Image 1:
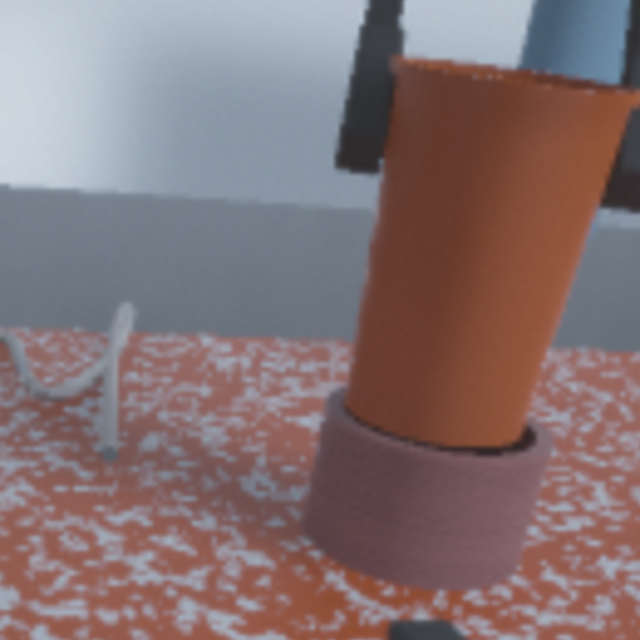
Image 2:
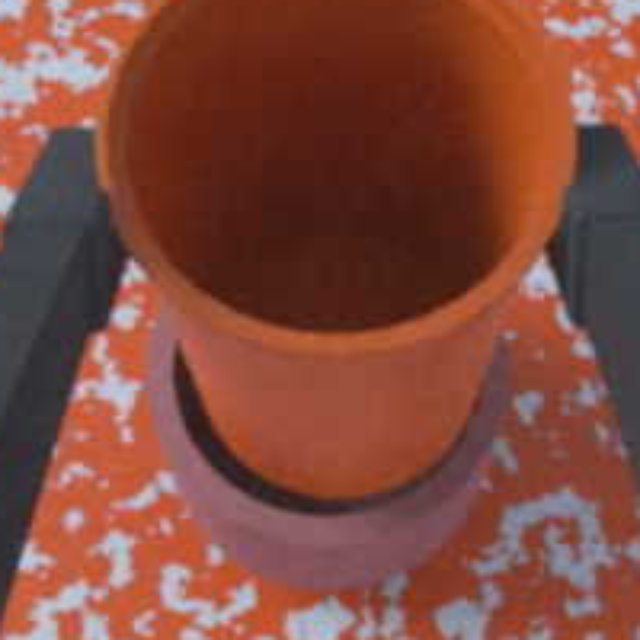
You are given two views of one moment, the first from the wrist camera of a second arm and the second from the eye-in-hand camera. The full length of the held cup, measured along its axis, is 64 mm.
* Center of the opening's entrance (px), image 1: (438, 419)
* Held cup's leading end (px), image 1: (431, 414)
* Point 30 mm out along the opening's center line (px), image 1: (475, 270)
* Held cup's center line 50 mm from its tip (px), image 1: (496, 156)
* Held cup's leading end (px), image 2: (340, 358)
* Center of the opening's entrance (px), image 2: (328, 362)
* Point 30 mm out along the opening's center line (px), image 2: (326, 272)
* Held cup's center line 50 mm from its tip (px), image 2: (338, 190)
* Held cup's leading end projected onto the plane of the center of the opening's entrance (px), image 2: (340, 360)
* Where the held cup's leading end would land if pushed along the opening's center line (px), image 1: (431, 418)
